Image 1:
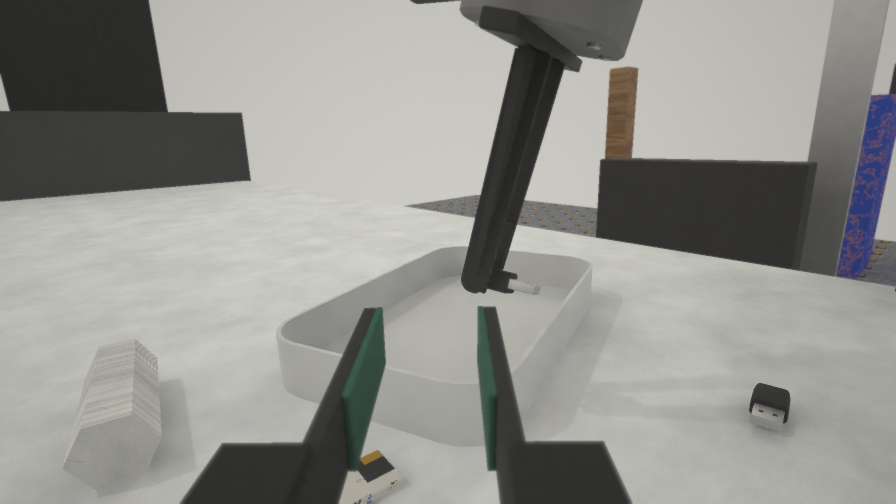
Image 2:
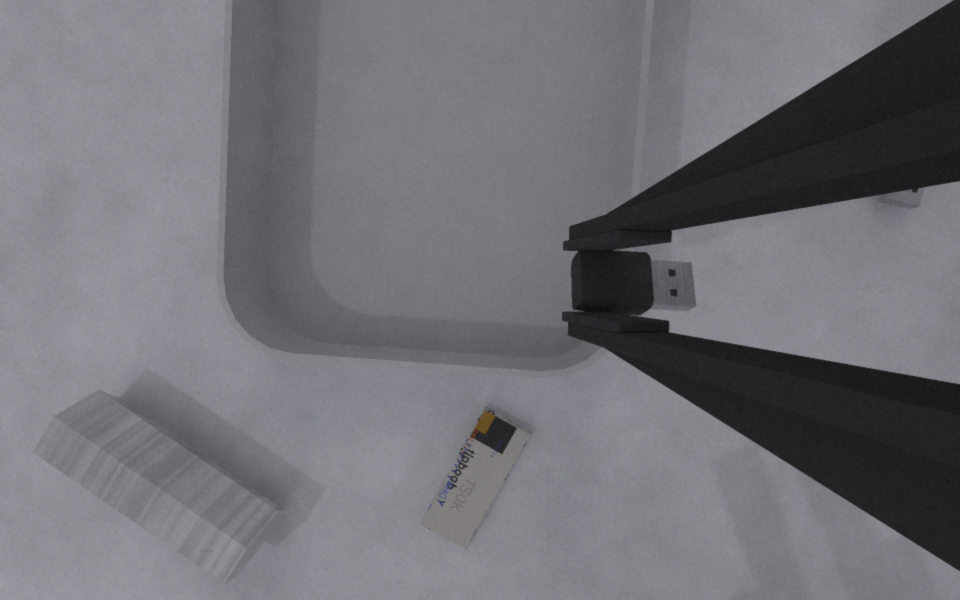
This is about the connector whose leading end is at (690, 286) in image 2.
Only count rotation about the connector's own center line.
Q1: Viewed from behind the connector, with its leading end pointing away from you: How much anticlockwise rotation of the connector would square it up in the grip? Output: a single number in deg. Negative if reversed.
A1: -19.4

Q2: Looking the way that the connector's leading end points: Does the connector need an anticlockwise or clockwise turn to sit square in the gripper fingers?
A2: clockwise

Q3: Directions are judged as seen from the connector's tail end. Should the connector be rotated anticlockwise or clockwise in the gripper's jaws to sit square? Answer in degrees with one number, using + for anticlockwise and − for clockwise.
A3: -19.4
